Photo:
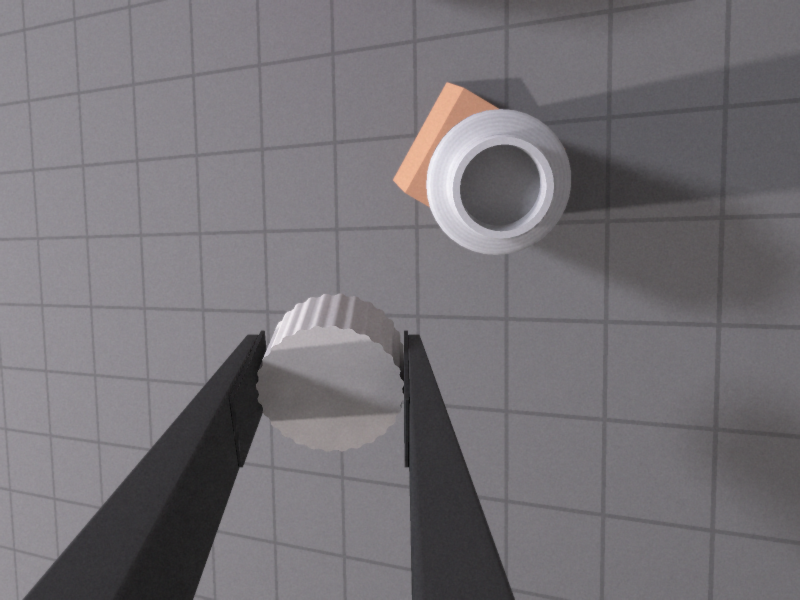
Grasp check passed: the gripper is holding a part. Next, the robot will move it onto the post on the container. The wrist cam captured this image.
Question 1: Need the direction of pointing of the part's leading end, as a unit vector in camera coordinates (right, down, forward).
[0.00, -0.41, 0.91]
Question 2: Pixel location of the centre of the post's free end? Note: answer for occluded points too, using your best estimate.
(502, 188)
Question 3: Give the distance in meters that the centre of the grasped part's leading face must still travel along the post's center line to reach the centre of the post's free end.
Hard to tell from nearly end-on: about 0.0190 to 0.0330 m. A side view would help.
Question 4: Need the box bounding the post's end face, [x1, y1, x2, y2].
[453, 137, 553, 237]
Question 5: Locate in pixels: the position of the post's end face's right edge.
(553, 189)
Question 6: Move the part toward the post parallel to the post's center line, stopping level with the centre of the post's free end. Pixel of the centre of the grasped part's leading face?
(353, 323)
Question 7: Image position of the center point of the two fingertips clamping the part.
(335, 361)
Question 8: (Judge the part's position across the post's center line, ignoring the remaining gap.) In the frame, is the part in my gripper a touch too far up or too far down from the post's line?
down
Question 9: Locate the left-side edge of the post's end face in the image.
(452, 188)
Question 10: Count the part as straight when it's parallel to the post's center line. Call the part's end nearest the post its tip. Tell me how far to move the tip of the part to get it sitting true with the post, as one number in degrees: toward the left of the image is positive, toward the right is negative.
-4°
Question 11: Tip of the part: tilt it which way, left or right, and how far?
4° to the right
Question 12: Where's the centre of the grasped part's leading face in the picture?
(337, 354)
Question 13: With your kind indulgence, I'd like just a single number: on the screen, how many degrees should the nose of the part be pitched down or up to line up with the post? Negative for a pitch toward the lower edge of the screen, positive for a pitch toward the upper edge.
-9°
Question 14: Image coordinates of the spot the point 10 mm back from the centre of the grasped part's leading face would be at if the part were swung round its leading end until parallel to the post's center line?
(328, 372)
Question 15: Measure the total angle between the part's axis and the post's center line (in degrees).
10
